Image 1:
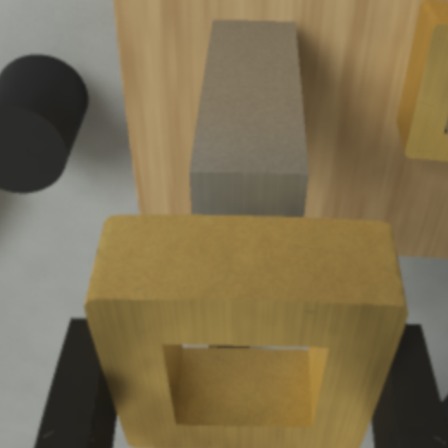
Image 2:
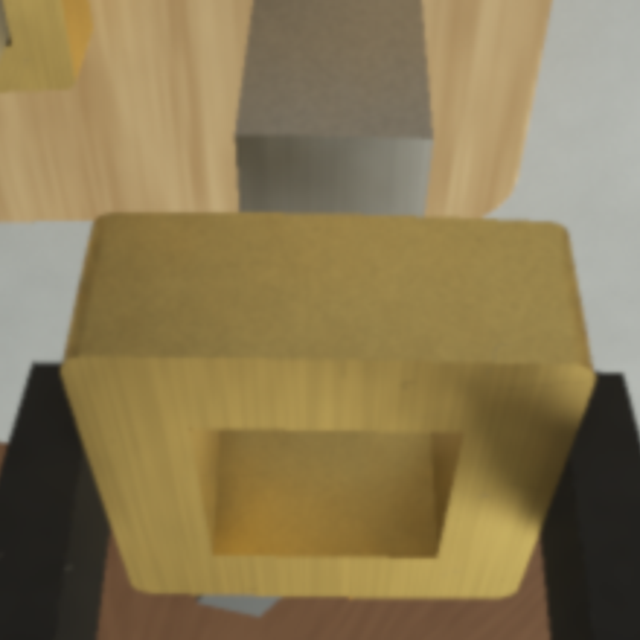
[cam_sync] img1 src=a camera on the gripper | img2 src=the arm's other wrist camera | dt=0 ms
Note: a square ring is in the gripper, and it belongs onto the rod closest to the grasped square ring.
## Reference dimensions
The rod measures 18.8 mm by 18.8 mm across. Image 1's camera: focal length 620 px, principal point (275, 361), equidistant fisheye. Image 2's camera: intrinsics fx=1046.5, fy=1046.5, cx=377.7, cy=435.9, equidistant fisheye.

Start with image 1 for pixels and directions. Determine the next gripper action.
It's lined up and straight, so slide it straight on.
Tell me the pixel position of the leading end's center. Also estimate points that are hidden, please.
(246, 308)
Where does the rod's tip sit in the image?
(247, 216)
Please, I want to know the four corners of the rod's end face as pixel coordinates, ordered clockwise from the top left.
(189, 172), (308, 174), (299, 256), (194, 254)
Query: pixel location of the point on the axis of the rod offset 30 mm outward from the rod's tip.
(244, 366)
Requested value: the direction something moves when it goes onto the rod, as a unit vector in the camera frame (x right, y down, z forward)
[-0.01, -0.83, 0.56]
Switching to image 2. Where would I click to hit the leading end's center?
(327, 361)
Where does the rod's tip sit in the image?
(332, 207)
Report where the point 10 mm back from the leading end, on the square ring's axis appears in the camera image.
(326, 457)
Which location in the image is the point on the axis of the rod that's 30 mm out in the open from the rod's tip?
(327, 460)
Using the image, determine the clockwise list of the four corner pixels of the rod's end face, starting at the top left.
(234, 134), (433, 139), (417, 273), (243, 269)
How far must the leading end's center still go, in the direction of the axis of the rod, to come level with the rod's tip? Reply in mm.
19.7 mm
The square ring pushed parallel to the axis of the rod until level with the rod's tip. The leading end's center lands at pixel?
(331, 207)
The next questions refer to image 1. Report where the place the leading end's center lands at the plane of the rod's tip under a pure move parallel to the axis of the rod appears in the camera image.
(248, 216)
